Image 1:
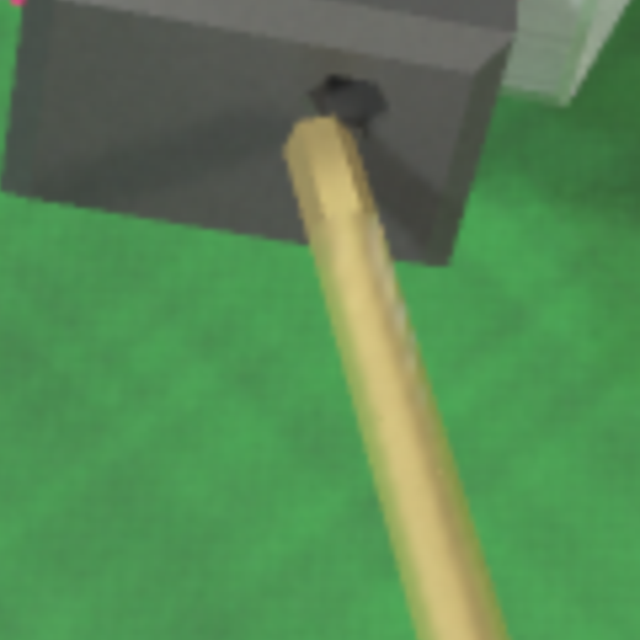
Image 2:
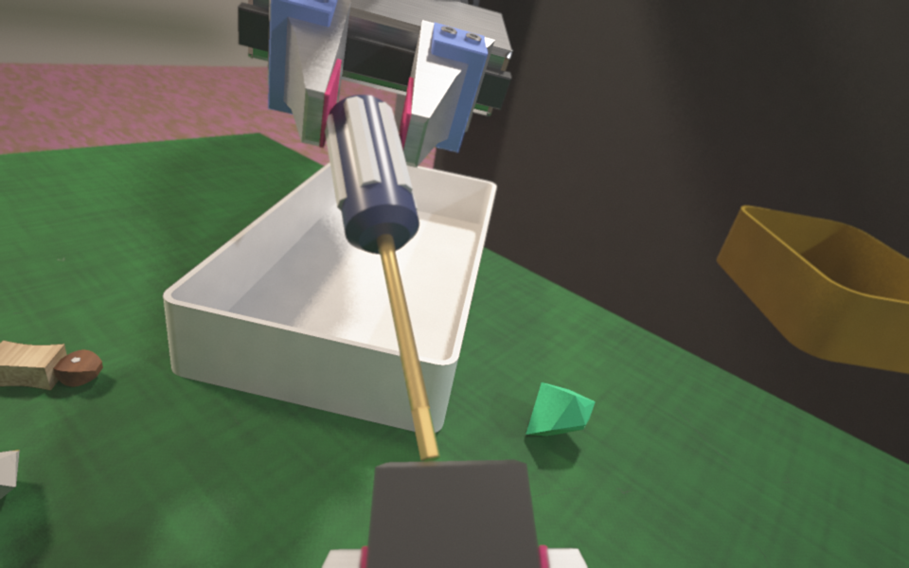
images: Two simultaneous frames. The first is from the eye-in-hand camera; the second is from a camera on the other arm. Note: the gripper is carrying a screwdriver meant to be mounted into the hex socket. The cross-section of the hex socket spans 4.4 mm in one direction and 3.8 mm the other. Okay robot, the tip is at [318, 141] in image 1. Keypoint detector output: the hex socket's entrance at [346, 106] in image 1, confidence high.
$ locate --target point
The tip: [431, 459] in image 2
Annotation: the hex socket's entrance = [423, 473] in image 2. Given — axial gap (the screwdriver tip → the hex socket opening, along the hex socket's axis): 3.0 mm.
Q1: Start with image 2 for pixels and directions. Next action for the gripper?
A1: Swing the screwdriver's back end 13° right and 16° to the far side, pivoting on its tip. Twist it 15° clockwise, as seen from its back end. Shift the screwdriver 1.3 mm left. Then guide it straight in.
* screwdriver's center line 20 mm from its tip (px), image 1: [379, 350]
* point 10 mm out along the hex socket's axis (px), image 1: [329, 238]
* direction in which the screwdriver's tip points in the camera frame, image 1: [-0.29, -0.50, 0.82]
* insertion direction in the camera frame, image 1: [-0.01, -0.70, 0.72]
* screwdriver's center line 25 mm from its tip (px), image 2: [406, 344]
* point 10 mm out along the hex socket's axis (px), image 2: [424, 427]
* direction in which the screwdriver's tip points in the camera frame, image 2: [0.23, 0.83, -0.51]
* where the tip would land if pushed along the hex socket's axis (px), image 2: [430, 474]
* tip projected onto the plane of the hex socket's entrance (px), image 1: [323, 103]

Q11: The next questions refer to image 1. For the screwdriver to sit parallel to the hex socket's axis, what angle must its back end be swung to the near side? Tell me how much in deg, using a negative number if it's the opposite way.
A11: -16

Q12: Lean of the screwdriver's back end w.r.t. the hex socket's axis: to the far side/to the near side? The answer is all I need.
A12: near side
